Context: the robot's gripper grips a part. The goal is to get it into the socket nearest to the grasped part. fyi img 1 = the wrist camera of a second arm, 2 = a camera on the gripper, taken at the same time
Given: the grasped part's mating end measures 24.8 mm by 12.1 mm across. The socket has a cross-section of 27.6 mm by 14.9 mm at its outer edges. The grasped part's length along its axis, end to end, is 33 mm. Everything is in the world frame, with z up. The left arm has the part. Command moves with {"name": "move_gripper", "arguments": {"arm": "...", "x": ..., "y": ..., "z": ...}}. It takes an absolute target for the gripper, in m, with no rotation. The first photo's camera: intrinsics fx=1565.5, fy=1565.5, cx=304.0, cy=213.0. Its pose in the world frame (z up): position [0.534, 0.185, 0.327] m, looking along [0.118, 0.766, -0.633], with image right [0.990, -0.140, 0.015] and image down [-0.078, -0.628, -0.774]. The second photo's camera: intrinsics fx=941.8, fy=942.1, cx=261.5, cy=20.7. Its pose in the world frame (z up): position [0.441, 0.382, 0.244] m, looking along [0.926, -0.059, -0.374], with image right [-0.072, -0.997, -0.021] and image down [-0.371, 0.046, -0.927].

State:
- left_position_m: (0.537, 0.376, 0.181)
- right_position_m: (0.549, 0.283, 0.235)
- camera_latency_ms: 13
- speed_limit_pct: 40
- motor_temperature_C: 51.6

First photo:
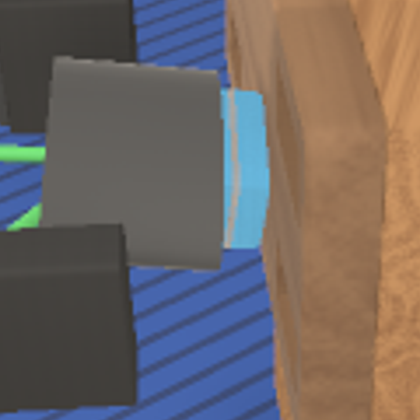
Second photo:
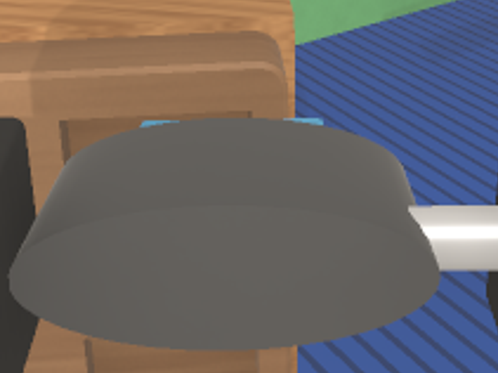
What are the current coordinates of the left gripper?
(0.537, 0.376, 0.181)
